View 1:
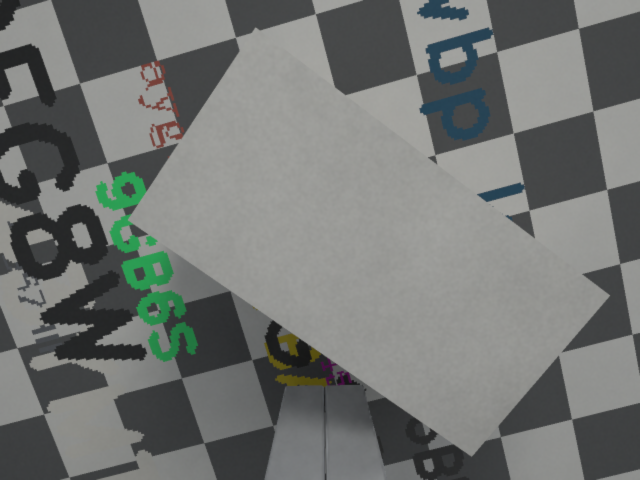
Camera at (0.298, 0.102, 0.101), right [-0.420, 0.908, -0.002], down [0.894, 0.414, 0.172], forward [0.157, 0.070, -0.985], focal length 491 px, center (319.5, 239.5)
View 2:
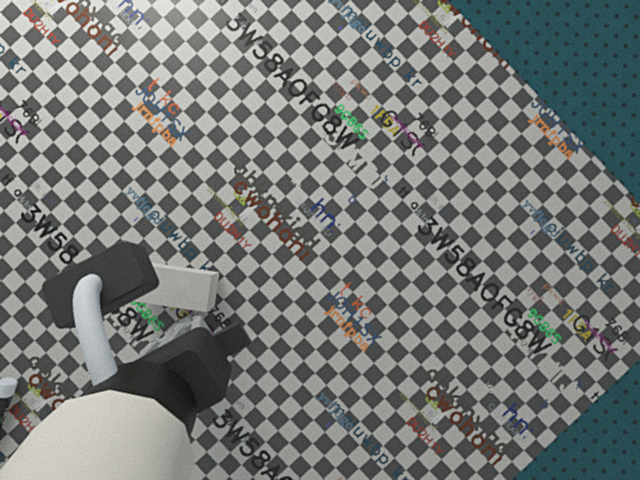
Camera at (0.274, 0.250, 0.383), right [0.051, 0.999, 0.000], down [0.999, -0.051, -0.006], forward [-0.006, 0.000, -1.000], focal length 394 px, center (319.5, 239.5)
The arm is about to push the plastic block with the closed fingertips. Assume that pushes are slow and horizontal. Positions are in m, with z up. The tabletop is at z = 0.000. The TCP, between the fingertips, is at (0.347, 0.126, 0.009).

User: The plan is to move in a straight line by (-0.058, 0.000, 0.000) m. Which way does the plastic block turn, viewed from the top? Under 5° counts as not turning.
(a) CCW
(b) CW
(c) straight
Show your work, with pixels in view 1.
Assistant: The push goes from (325, 431) to (457, 167).
In view 1, it goes mostly up.
The center of mass is at (364, 242). Projected to the push's height, it's at (362, 238).
The push's line passes right of the center of mass.
Pushing up, right of the center of mass, turns it counterclockwise.
Answer: a
